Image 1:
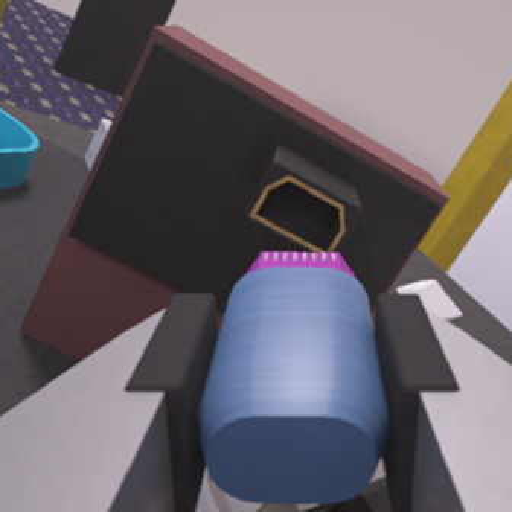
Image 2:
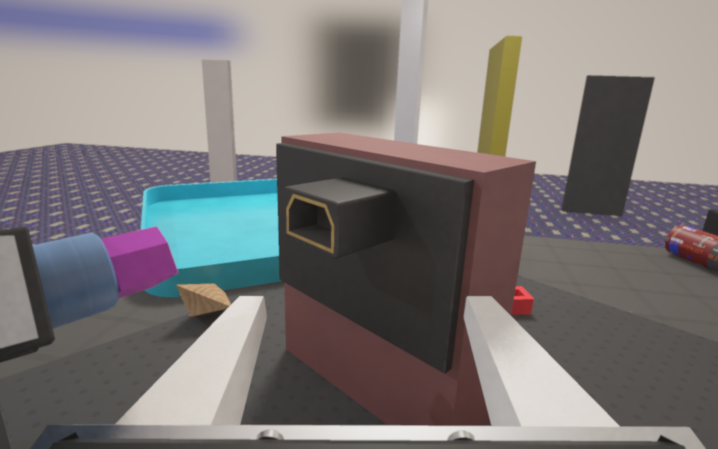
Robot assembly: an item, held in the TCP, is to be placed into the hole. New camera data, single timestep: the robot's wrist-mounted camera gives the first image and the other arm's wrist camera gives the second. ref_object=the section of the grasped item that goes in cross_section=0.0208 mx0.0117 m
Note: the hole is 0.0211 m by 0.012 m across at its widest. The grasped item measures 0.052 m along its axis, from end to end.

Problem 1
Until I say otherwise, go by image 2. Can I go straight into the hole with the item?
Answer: Not yet. Tilt the item's tail end 2 degrees toward the top of the picture, pivoting on its tip. Turn it 30 degrees clockwise, as seen from its tail end. Then push it straight in.
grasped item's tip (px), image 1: [300, 280]
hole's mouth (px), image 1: [302, 214]
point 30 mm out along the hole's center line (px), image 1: [301, 254]
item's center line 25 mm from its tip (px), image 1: [296, 346]
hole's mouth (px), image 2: [309, 221]
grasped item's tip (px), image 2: [157, 257]
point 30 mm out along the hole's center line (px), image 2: [217, 243]
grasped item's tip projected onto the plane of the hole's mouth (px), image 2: [308, 221]
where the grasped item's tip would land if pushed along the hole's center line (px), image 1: [302, 214]
